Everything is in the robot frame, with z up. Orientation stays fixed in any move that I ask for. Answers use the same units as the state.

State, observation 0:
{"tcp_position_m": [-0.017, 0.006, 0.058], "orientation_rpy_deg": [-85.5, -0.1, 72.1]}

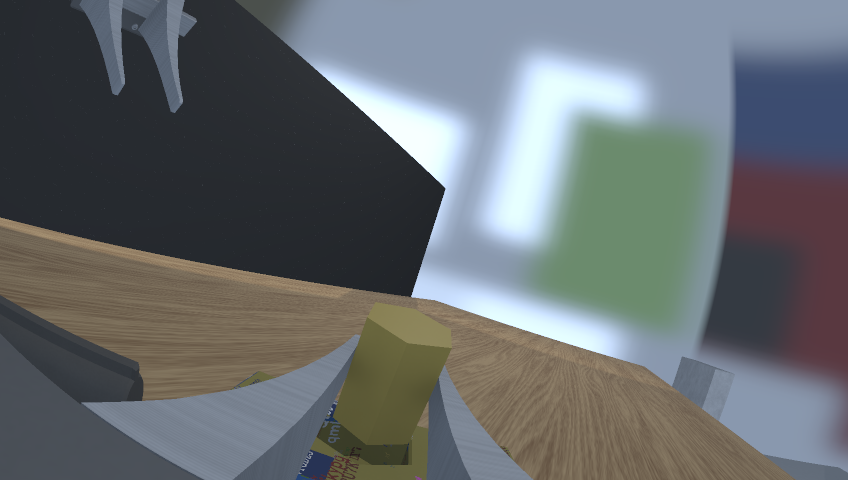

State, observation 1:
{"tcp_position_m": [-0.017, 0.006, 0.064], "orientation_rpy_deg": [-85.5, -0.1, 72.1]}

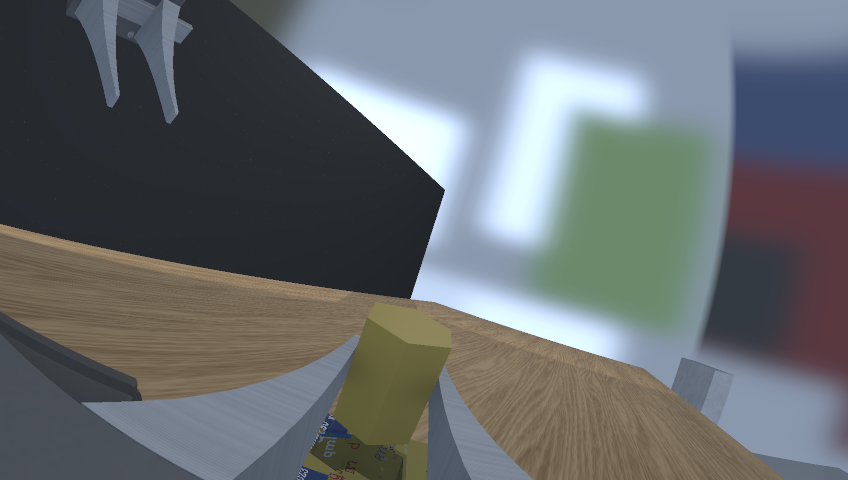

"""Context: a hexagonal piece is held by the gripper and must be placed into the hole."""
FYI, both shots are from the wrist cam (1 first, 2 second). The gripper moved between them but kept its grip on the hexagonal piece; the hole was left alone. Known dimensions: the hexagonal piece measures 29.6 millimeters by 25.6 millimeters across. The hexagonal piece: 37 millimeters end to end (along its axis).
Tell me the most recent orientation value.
[-85.5, -0.1, 72.1]
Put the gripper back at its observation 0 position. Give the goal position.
[-0.017, 0.006, 0.058]
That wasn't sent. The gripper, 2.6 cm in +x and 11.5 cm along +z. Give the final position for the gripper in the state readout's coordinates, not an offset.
[0.009, 0.006, 0.179]
